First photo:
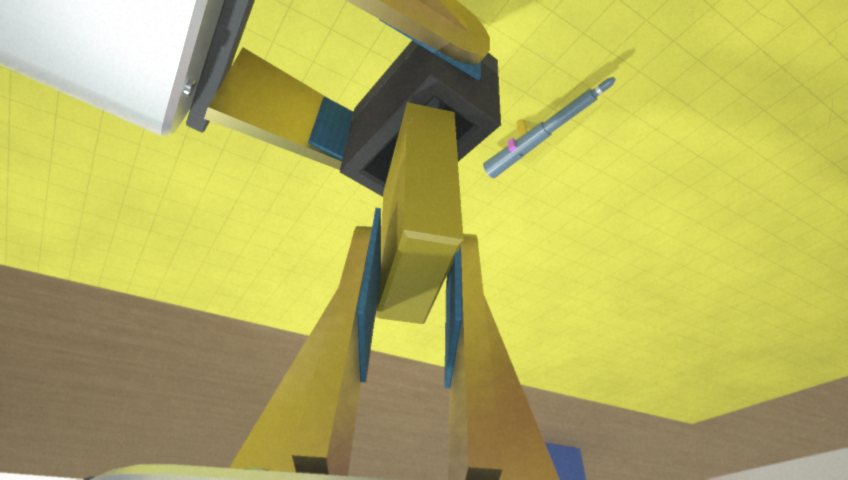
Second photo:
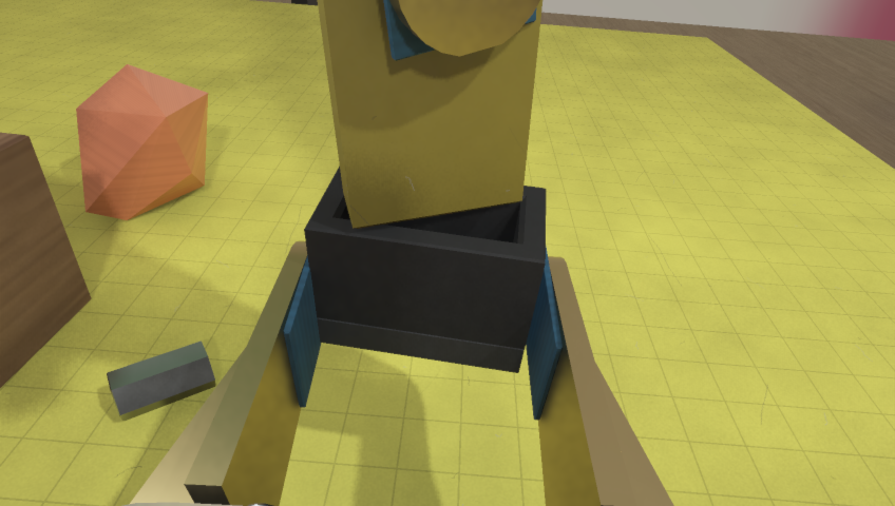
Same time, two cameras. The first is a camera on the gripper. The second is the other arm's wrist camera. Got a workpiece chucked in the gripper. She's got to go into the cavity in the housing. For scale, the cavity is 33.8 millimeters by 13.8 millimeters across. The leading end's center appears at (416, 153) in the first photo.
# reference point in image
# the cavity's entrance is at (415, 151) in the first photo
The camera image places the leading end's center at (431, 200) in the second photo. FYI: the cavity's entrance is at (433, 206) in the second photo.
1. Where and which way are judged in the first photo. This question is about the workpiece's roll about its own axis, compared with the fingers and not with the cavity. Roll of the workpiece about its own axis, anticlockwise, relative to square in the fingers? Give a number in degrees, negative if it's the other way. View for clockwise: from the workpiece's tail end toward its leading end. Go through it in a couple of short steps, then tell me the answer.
Across its leading end, its midline runs from (397, 149) to (434, 156)
Square in the fingers, that would run from (397, 152) to (434, 153)
So it's rolled about 11° clockwise
Final answer: -11

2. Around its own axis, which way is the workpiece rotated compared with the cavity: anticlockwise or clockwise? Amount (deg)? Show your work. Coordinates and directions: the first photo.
Across its leading end, its midline runs from (397, 149) to (434, 156)
Matched to the cavity, that would run from (401, 143) to (430, 161)
So it's rolled about 24° anticlockwise
Final answer: anticlockwise, 24°

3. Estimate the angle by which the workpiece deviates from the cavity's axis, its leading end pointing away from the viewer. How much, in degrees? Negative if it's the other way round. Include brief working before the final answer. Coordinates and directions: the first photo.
If it were straight, the workpiece would be seen about 41° from end-on
It's seen about 39° from end-on
Its tail end leans 41 - 39 = 2° toward the viewer, so its leading end points away from the viewer
Final answer: 2

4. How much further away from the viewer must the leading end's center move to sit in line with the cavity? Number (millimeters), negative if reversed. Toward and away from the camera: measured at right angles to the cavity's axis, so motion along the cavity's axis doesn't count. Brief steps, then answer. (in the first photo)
The first photo: leading end at (416, 153), cavity at (415, 151)
The second photo: leading end at (431, 200), cavity at (433, 206)
Let g be the gap along the axis, d the offset away from the first photo's camera, and s the offset to the right in the first photo
s ≈ 0.3 mm
In the first photo it looks 0.5 mm out along the axis: 0.66 g + 0.75 d = 0.5
In the second photo it looks -0.4 mm across the axis (right is positive): 0.9 d - 0.43 s = -0.4
Solving: g = 1.1 mm, d = -0.3 mm
Final answer: 0.3

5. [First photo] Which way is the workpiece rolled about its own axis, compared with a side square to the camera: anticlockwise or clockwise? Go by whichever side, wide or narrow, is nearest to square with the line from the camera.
clockwise

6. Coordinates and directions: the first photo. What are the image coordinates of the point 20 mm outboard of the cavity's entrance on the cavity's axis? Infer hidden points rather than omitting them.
(410, 202)

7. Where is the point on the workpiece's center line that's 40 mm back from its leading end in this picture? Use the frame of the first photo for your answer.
(415, 264)

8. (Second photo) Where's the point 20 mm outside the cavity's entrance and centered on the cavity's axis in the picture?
(439, 111)

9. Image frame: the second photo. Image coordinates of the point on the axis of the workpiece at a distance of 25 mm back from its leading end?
(429, 73)

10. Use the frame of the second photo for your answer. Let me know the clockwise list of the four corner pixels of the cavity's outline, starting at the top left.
(358, 175), (521, 197), (518, 240), (339, 215)

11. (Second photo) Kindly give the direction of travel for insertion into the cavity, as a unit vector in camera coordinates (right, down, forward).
[-0.06, 0.76, 0.65]

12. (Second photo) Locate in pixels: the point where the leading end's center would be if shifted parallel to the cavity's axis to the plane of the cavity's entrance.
(431, 205)

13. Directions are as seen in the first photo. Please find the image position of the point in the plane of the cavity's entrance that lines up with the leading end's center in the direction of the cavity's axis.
(416, 150)

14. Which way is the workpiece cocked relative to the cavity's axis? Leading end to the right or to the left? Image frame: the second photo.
right

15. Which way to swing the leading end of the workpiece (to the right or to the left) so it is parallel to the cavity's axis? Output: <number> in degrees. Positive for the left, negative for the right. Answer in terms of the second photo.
4
